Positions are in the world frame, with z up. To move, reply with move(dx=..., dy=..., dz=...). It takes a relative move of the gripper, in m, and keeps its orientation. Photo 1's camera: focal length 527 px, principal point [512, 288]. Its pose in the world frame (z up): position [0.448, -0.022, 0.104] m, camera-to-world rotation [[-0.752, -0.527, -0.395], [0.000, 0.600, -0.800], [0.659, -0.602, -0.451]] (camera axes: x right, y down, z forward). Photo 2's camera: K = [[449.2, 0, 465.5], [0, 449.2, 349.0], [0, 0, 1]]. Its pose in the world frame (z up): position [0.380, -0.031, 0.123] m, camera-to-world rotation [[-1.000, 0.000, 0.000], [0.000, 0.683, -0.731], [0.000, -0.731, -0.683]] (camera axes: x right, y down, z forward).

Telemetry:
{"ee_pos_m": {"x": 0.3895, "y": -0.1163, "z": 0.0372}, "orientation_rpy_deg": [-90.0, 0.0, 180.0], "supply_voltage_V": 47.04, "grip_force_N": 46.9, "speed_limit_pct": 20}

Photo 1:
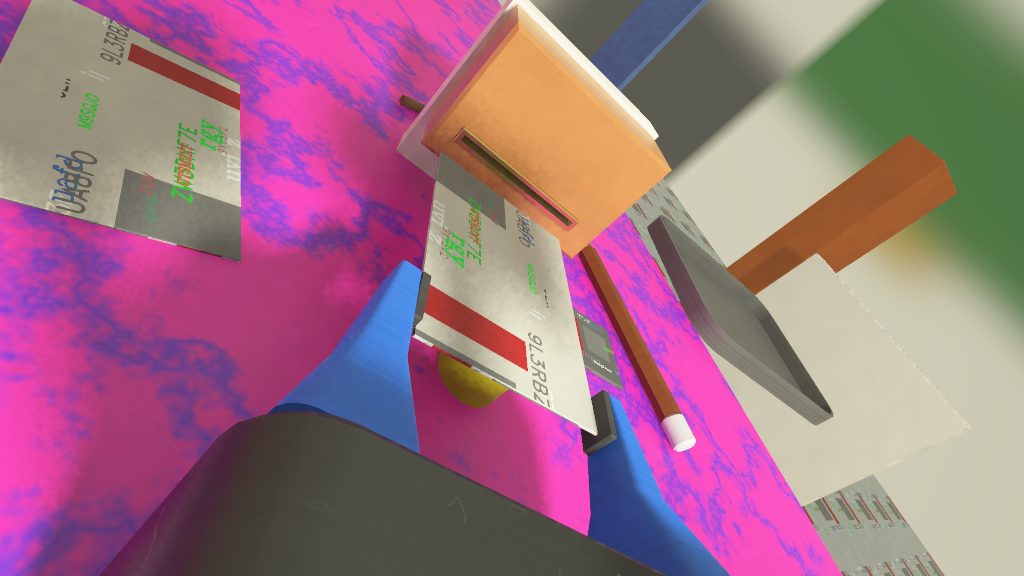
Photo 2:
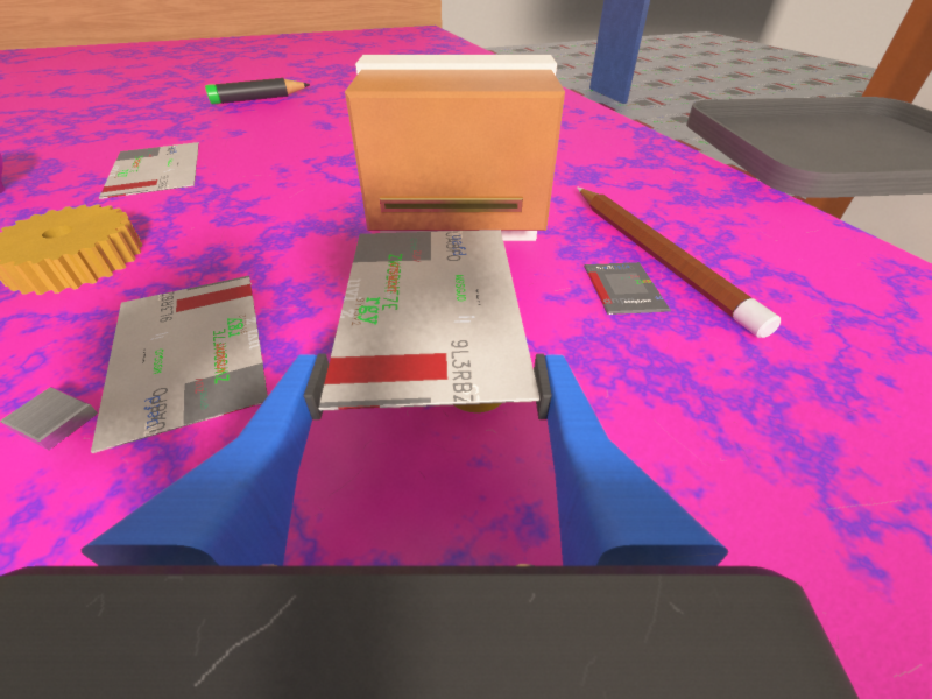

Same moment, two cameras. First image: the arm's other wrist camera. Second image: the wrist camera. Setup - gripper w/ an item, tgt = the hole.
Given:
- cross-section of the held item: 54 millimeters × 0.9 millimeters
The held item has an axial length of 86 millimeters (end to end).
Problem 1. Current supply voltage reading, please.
47.04 V

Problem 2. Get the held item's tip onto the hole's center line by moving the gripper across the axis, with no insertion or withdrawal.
move(dx=-0.0075, dy=0.0000, dz=0.0008)
